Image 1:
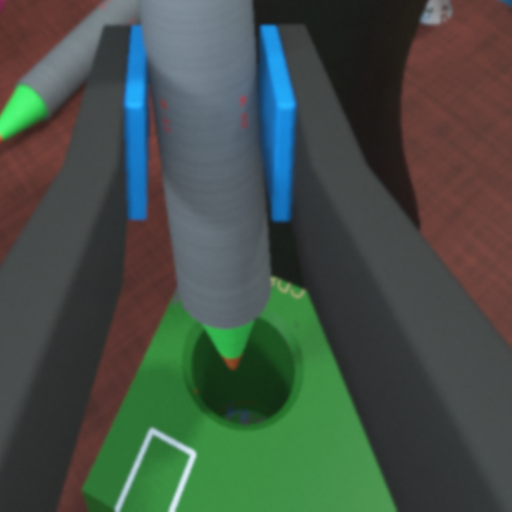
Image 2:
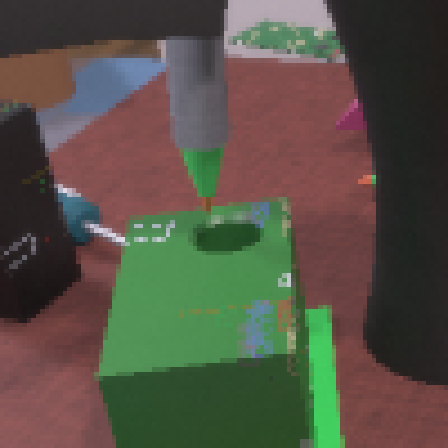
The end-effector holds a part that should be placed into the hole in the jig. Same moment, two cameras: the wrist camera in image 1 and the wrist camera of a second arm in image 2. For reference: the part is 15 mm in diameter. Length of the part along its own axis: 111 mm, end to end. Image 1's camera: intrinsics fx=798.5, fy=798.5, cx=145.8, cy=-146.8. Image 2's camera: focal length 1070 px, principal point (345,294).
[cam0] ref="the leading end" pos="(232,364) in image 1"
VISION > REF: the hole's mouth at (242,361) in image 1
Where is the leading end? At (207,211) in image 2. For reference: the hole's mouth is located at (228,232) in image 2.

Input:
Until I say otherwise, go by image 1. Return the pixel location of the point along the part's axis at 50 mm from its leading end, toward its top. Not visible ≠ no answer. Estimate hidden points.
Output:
(210,147)
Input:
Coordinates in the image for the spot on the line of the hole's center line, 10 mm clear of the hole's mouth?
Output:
(240,332)
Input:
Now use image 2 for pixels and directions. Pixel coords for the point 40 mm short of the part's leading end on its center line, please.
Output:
(196,67)
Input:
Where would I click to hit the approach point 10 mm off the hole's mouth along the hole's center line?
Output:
(221,201)
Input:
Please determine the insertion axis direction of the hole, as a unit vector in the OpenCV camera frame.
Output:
[0.11, 0.83, 0.55]
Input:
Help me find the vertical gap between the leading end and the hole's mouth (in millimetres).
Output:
7.5 mm
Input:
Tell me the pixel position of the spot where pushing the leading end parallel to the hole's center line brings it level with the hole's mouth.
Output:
(212,235)
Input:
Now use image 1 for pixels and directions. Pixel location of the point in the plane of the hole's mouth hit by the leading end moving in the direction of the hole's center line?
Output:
(234,385)
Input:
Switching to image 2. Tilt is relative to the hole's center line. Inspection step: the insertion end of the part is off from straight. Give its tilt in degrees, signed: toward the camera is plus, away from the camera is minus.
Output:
3.8°
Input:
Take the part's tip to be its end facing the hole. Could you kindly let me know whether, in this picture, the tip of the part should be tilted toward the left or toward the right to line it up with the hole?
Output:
The tip should be tilted toward the right.
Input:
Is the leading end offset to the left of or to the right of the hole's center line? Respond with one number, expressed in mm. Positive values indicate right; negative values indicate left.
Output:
-4.3
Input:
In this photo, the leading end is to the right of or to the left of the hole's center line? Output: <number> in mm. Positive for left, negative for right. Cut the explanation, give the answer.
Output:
4.3
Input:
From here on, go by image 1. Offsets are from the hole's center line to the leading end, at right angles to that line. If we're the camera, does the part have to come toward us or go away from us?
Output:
away from us
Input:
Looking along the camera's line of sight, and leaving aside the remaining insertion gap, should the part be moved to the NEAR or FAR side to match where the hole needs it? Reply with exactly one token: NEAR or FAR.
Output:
FAR
